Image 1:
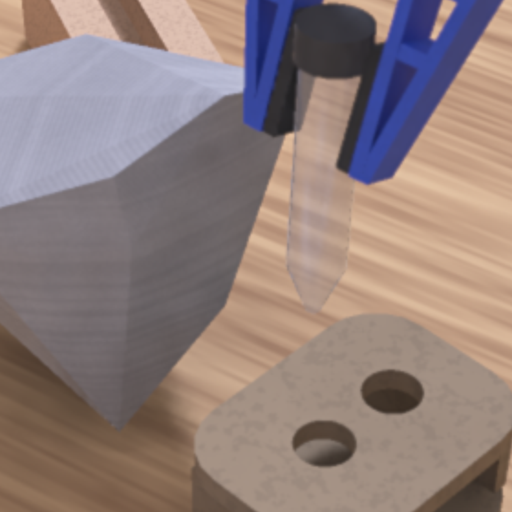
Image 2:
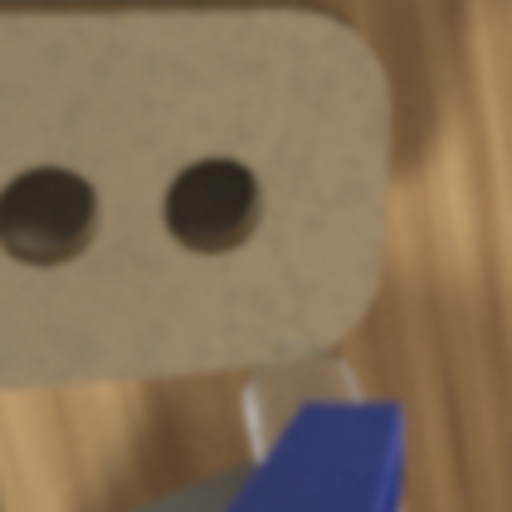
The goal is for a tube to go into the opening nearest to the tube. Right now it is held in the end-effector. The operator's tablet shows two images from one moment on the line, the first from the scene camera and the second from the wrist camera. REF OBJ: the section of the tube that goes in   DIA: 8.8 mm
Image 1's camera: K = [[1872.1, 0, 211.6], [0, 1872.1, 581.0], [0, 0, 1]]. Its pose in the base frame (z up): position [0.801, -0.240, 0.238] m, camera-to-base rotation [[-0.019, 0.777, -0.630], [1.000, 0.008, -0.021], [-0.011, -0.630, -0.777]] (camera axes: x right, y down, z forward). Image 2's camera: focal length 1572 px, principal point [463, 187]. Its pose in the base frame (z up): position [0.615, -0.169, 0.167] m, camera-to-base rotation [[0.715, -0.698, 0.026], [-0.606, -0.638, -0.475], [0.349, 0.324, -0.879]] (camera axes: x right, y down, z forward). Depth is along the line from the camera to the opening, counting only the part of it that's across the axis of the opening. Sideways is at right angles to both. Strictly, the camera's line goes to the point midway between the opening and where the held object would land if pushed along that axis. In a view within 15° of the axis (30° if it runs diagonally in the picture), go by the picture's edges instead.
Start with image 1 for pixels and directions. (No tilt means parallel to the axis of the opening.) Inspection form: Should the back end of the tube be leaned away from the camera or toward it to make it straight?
The back end should be leaned 7° toward the camera.
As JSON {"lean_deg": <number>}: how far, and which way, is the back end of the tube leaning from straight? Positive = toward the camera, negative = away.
{"lean_deg": -7}
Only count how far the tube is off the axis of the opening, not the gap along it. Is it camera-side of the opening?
No.
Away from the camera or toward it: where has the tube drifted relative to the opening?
Away from it
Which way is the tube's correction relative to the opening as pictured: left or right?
Right
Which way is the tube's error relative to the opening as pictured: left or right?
Left
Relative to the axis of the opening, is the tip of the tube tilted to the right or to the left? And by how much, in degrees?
2° left
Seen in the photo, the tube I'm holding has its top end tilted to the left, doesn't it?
No
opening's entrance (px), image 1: [324, 443]
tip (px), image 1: [312, 308]
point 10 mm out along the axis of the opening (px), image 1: [326, 398]
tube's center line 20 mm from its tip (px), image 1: [322, 191]
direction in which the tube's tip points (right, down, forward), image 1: [-0.03, 0.71, 0.70]
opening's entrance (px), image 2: [215, 206]
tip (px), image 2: [287, 349]
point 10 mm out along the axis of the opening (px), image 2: [237, 243]
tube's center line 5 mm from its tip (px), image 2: [295, 379]
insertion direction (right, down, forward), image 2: [-0.35, -0.32, 0.88]
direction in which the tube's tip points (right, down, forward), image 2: [-0.24, -0.38, 0.89]
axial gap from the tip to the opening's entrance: 26.5 mm
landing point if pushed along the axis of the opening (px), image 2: [219, 236]
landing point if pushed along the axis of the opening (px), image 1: [307, 434]
